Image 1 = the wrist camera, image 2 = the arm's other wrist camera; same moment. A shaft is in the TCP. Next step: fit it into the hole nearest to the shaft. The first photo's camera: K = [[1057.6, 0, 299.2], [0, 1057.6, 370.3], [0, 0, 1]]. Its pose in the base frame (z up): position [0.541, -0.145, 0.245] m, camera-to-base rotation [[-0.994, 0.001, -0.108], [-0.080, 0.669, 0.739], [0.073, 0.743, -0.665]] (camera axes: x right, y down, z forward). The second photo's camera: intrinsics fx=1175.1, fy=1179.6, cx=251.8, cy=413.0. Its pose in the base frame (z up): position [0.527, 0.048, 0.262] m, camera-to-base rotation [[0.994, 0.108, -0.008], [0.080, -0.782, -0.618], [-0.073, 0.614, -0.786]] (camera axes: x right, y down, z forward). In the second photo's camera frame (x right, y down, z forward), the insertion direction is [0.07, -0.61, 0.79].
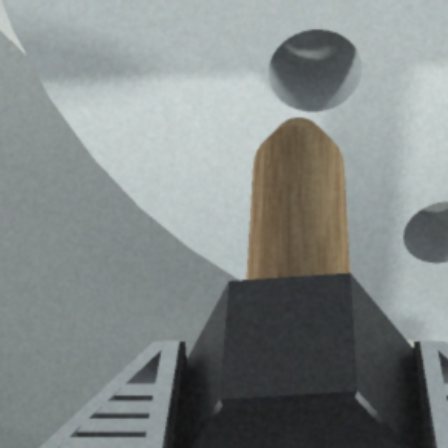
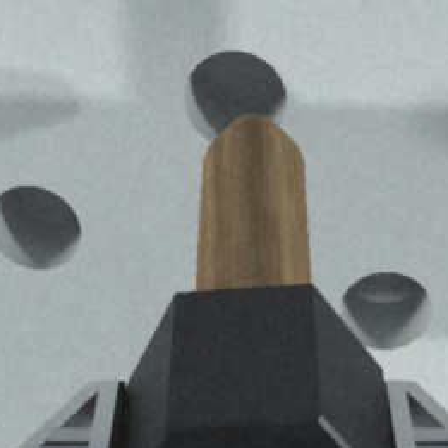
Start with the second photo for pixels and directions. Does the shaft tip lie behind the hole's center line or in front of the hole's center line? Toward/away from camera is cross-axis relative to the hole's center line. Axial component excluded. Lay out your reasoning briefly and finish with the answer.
The second photo: tip at [253, 138], hole at [235, 101]
The first photo: tip at [298, 138], hole at [315, 72]
Let g be the gap along the axis, d the offset away from the second photo's camera, and s the offset to the right in the second photo
s ≈ 4.1 mm
In the second photo it looks 4.9 mm out along the axis: 0.4 g + 0.92 d - 0.02 s = 4.9
In the first photo it looks 10.9 mm out along the axis: 0.54 g - 0.8 d - 0.26 s = 10.9
Solving: g = 18.4 mm, d = -2.6 mm
So: In front

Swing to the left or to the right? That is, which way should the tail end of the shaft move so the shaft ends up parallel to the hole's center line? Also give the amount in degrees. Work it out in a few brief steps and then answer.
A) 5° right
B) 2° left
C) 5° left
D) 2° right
Tip at [253, 138]
50 mm back along its center line: [253, 339]
If it were straight, that would be at [224, 310]
The difference has a component of 34.5 px to the right
At about 7.92 px/mm, that's 34.5 / 7.92 = 4.4 mm
Its tail end leans asin(4.4 / 50) = 5° that way, so its tip points to the left
So: C

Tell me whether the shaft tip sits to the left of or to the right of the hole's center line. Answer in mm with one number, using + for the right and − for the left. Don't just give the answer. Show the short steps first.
Tip at [253, 138], hole at [235, 101]
Gap along the axis ≈ 18.3 mm
Pushed straight in, it lands at [261, 91]
Its miss has a component of 23.7 px to the right
Scale that way ≈ 5.84 px/mm
Offset = 23.7 / 5.84 = 4.1 mm
So: 4.1

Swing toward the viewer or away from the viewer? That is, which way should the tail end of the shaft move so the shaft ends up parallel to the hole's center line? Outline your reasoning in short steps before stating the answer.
If it were straight, the shaft would be seen about 25° from end-on
It's seen about 30° from end-on
Its tail end leans 30 - 25 = 5° away from the viewer, so its tip points toward the viewer
So: Toward
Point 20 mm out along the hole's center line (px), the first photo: [324, 135]
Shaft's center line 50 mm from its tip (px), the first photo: [298, 320]
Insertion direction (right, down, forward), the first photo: [-0.07, -0.74, 0.67]
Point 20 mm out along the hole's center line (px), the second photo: [224, 152]
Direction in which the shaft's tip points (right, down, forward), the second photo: [0.00, -0.68, 0.73]
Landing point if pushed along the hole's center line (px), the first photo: [291, 81]

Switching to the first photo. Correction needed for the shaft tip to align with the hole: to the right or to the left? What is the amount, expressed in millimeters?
Right, 4.6 mm

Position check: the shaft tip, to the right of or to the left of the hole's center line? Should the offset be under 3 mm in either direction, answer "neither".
Left
